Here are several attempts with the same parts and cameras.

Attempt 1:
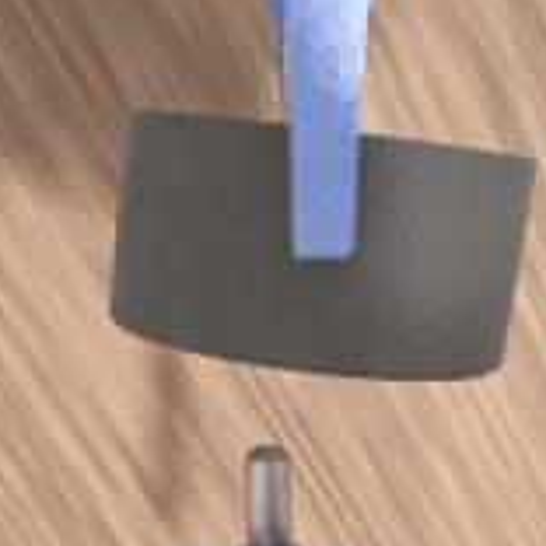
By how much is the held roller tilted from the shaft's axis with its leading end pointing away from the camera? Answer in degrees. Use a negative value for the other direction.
0
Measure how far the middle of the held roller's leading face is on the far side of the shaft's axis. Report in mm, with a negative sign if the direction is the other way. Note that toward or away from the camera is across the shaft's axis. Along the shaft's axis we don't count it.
0
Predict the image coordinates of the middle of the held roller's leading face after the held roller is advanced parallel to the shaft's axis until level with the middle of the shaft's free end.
[304, 445]
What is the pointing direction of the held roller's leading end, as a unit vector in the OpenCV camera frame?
[-0.12, 0.96, 0.25]

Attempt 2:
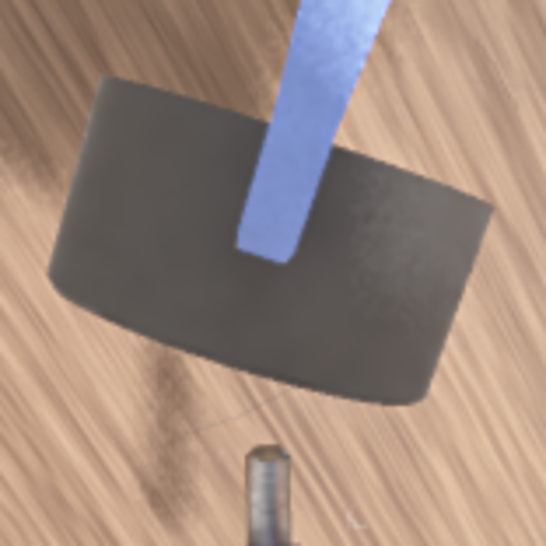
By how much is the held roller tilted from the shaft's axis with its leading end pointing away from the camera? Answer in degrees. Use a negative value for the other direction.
0
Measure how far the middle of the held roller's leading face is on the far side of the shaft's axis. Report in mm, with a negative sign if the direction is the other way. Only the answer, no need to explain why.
0
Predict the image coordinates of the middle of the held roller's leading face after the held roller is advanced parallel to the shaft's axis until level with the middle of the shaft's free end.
[238, 446]
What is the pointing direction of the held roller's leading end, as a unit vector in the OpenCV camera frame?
[-0.31, 0.93, 0.22]

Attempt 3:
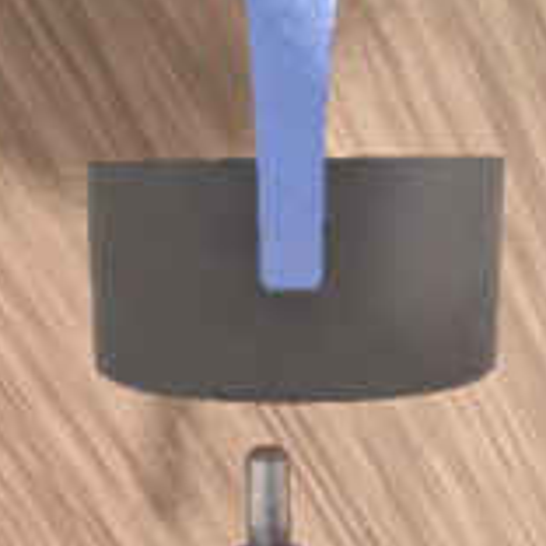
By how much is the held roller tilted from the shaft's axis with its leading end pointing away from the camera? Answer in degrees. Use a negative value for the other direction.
0
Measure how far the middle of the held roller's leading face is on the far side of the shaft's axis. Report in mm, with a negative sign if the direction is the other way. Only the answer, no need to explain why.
-1
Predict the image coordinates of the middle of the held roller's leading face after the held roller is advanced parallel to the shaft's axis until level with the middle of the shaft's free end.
[294, 449]
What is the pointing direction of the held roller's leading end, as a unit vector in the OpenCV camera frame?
[0.01, 0.97, 0.24]

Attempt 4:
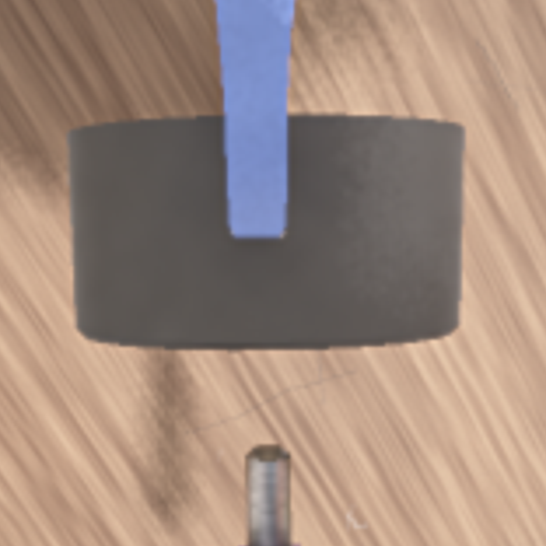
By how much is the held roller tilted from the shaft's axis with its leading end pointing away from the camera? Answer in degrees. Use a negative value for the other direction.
-2
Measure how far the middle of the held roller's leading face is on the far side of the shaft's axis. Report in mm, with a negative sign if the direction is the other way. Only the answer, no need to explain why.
5
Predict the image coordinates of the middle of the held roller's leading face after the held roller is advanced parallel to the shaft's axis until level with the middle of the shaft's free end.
[268, 437]
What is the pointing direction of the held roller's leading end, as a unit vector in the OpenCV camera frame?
[0.01, 0.98, 0.20]

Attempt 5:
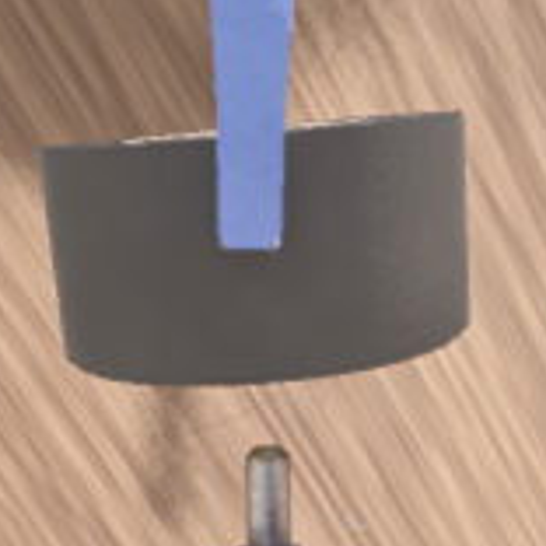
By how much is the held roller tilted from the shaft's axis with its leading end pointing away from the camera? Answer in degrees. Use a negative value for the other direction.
3
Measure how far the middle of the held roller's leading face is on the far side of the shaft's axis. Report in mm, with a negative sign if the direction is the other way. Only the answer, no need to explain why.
-2
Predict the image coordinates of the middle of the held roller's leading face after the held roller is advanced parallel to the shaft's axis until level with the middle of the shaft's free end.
[268, 451]
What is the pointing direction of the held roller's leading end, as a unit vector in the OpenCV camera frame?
[0.08, 0.95, 0.30]

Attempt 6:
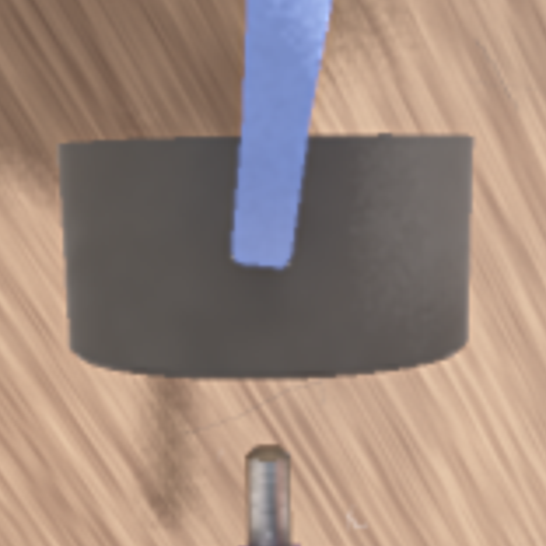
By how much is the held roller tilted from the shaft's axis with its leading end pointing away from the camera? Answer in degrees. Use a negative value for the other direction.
0
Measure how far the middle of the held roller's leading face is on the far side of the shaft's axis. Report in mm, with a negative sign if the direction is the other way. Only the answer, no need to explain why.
0
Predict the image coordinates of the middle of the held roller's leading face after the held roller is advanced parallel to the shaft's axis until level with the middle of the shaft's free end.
[269, 446]
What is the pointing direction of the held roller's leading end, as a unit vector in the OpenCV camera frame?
[0.02, 0.97, 0.24]

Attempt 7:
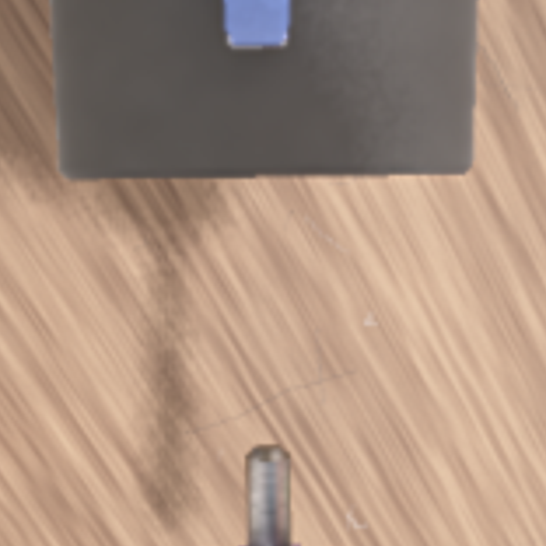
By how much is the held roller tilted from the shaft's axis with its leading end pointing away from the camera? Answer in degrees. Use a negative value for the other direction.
0
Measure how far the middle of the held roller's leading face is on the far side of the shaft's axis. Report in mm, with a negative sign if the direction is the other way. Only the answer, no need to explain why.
0
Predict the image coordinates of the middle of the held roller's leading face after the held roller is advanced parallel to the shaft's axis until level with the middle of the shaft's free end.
[268, 447]
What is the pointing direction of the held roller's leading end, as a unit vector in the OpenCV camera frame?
[0.01, 0.97, 0.24]

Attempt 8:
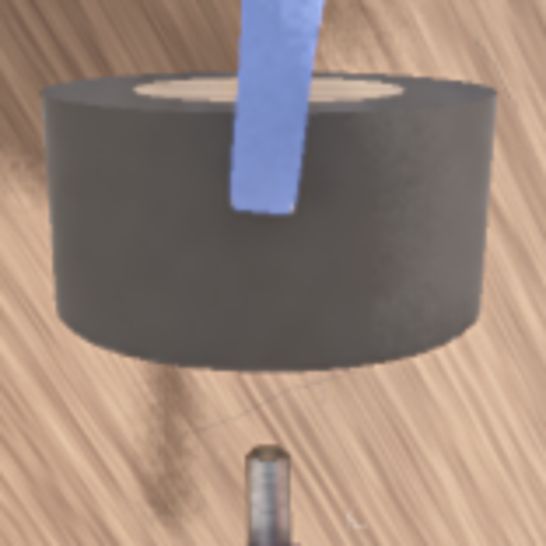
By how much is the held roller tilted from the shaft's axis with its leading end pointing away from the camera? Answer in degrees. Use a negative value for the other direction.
9
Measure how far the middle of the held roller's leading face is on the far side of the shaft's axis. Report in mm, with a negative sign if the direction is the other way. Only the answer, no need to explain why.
-6
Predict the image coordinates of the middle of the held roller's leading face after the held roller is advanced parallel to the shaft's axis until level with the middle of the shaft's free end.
[269, 460]
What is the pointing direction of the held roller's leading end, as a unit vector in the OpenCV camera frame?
[0.00, 0.92, 0.39]
